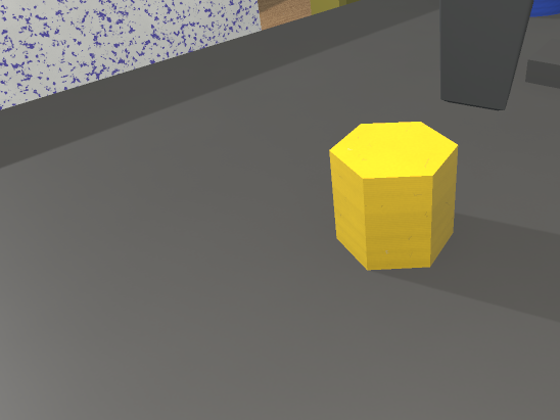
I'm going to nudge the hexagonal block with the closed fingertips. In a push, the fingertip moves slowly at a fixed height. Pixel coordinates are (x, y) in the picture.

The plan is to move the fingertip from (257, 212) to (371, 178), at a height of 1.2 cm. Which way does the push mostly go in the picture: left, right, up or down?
right

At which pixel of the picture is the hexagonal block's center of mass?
(394, 193)

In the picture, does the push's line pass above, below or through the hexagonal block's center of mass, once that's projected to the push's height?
Above it

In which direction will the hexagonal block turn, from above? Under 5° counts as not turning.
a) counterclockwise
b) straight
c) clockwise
c
